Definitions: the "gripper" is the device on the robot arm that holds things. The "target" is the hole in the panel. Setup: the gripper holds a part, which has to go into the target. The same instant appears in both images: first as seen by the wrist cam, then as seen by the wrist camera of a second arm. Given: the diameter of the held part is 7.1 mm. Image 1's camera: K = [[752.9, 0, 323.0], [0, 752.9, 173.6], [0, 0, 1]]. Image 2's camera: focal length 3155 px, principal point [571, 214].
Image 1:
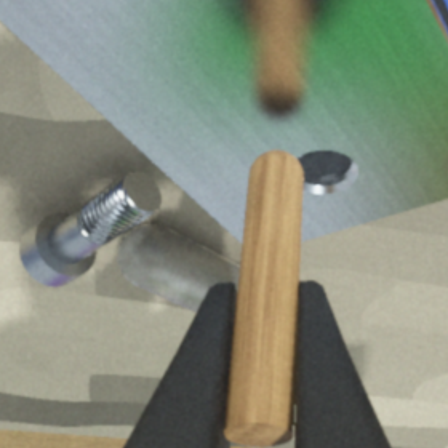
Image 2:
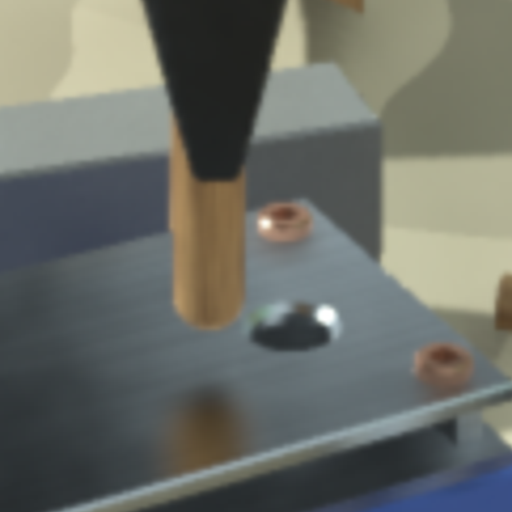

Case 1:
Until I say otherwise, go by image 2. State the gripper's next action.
Move the part 8.3 mm right and 6.1 mm farther from the camera. Then guide it straight in.
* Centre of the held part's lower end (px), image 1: [277, 156]
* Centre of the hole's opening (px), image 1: [323, 172]
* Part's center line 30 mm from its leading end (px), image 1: [262, 371]
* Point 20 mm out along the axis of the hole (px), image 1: [324, 295]
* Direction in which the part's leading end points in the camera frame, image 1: [0.01, -0.79, 0.62]
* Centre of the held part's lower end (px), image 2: [209, 325]
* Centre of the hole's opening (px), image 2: [291, 326]
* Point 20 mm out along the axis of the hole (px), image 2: [291, 153]
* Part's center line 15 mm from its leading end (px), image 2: [208, 194]
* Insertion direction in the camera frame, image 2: [-0.04, 0.88, 0.47]
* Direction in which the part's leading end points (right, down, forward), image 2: [-0.05, 0.87, 0.49]
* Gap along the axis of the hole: 3.8 mm
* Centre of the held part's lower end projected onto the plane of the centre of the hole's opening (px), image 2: [209, 358]
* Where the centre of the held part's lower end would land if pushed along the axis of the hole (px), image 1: [278, 134]
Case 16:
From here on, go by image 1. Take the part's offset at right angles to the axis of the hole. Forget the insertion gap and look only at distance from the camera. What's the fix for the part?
Move it away from the camera.
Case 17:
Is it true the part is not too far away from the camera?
Yes
